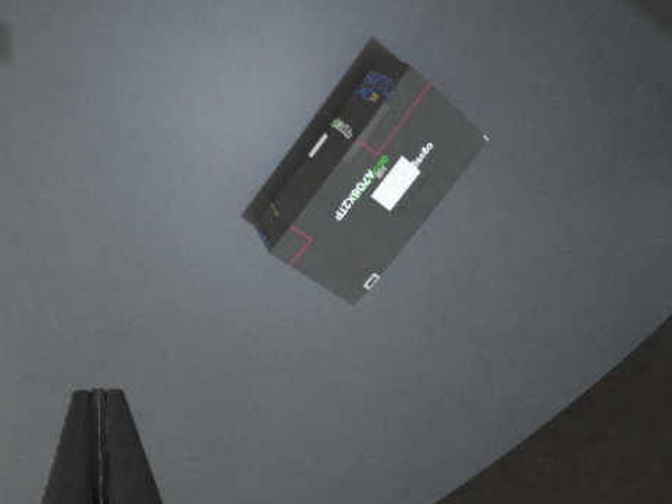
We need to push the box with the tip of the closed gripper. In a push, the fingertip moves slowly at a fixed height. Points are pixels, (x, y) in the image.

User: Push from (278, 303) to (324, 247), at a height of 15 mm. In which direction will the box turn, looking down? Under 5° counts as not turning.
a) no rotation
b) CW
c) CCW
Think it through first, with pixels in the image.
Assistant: In the image, it goes mostly up.
The center of mass is at (371, 182).
The push's line passes through the center of mass.
Pushing up, through the center of mass, slides it with almost no turn.
Answer: a
